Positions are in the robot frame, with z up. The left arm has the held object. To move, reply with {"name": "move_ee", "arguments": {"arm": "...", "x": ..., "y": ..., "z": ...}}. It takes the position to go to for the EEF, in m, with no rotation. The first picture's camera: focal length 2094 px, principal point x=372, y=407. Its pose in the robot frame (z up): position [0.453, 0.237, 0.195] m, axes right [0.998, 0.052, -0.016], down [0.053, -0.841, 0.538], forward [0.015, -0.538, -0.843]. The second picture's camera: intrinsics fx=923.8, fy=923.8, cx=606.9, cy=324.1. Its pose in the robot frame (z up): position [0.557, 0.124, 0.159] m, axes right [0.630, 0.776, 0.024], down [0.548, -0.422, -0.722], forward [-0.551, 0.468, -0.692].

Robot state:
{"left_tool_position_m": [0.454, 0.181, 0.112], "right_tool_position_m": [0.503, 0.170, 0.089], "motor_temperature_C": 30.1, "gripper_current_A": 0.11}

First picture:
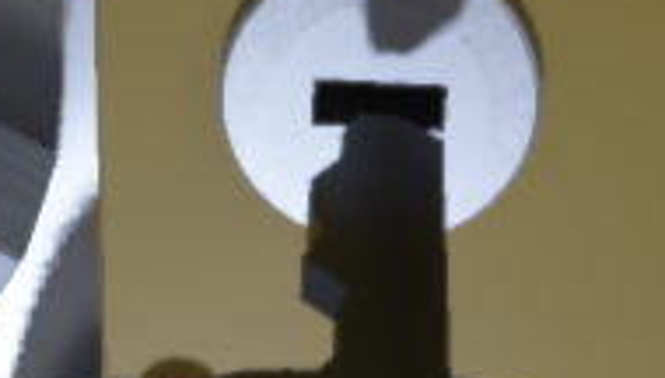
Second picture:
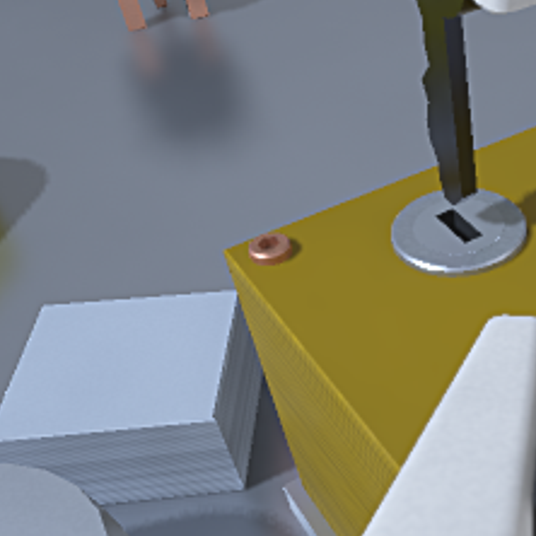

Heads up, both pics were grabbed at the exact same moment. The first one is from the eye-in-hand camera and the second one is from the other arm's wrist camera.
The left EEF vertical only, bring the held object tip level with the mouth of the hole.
{"name": "move_ee", "arguments": {"arm": "left", "x": 0.454, "y": 0.181, "z": 0.107}}
